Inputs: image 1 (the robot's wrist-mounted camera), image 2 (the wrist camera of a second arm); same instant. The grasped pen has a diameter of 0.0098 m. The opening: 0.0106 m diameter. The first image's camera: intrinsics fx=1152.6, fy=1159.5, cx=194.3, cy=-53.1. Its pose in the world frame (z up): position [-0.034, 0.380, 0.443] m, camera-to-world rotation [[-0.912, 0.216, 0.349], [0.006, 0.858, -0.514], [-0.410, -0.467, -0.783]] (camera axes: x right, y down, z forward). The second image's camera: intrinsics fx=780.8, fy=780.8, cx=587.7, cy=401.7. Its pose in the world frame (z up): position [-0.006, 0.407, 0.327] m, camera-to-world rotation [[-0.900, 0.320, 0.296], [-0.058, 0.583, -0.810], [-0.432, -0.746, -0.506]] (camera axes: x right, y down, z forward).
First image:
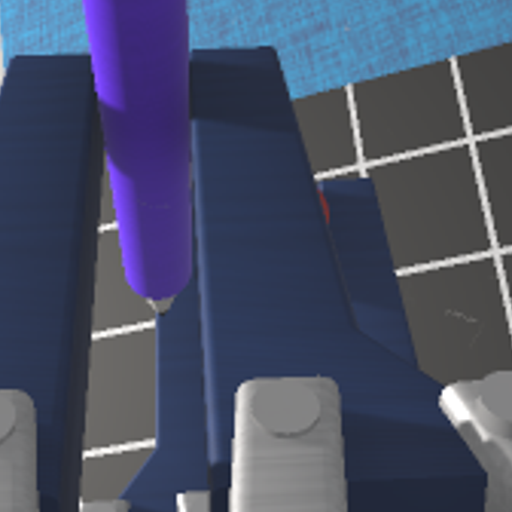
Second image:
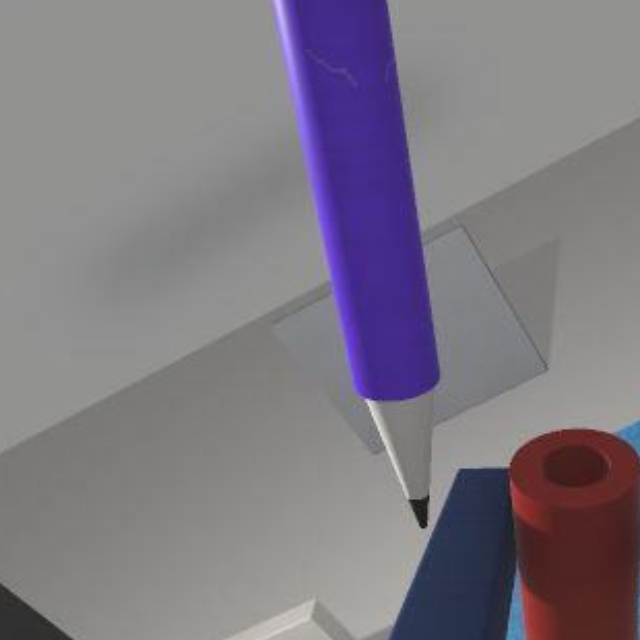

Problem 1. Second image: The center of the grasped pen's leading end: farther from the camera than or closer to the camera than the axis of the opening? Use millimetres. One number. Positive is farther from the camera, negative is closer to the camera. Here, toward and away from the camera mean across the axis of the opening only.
-12.4
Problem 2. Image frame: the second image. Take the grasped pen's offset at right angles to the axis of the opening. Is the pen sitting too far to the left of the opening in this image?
Yes
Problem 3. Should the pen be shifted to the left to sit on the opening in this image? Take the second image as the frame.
No
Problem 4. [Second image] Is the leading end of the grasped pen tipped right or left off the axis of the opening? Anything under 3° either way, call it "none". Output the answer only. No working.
none
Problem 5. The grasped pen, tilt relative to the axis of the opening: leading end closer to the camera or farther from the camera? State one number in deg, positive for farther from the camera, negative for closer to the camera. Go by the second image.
0
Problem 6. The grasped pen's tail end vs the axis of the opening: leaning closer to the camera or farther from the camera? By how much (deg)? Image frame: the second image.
0°
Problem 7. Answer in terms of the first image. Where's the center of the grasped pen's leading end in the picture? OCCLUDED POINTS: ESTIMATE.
(162, 313)
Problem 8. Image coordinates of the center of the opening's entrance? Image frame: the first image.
(272, 218)
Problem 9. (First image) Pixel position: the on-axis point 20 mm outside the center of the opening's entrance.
(278, 169)
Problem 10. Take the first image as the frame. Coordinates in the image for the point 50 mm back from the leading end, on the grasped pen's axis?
(151, 189)
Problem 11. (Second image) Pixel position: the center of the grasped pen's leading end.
(423, 525)
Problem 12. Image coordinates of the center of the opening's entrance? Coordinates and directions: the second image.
(575, 465)
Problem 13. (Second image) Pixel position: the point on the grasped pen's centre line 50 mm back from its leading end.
(353, 130)
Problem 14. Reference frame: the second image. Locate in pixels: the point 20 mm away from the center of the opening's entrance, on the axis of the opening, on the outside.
(570, 345)
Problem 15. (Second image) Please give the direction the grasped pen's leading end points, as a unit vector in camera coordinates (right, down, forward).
[0.02, 0.85, 0.53]
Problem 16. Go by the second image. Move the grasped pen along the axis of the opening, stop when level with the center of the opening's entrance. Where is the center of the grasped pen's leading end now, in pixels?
(426, 538)
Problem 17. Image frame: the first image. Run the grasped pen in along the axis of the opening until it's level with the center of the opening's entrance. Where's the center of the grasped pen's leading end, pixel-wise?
(162, 317)
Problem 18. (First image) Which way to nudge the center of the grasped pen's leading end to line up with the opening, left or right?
right
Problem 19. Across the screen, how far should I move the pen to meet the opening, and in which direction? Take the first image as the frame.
17.6 mm to the right
